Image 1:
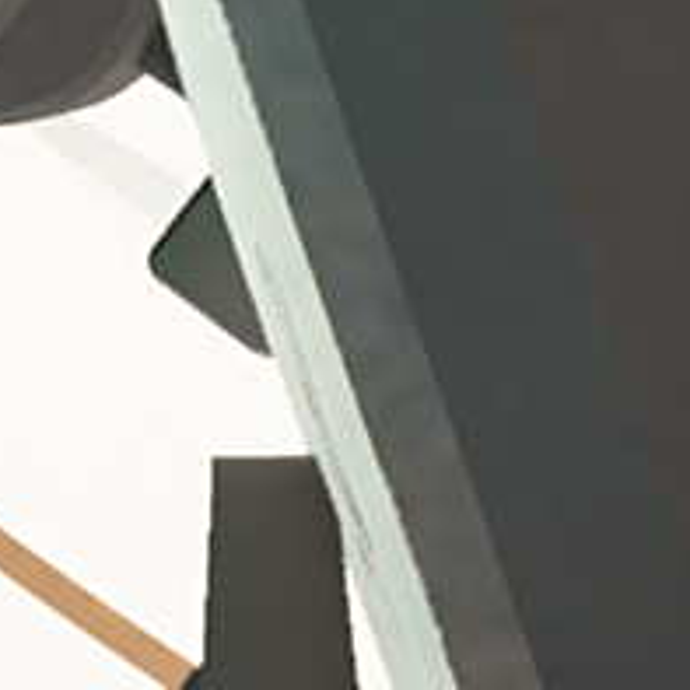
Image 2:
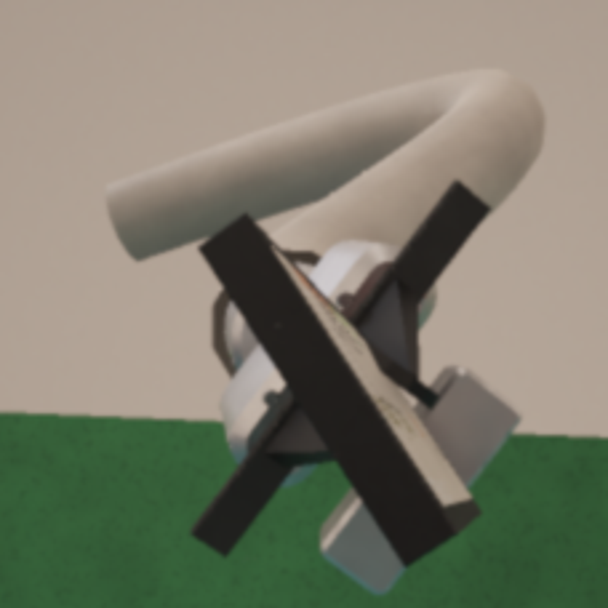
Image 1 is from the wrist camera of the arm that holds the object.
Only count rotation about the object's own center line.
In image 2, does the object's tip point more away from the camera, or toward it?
toward

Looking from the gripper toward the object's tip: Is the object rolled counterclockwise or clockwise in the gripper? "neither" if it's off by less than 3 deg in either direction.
counterclockwise

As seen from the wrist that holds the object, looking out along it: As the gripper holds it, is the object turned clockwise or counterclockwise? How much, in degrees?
counterclockwise, 19 deg

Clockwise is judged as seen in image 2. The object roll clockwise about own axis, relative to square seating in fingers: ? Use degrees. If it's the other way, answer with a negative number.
+19

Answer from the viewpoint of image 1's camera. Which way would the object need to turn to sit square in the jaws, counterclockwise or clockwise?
clockwise
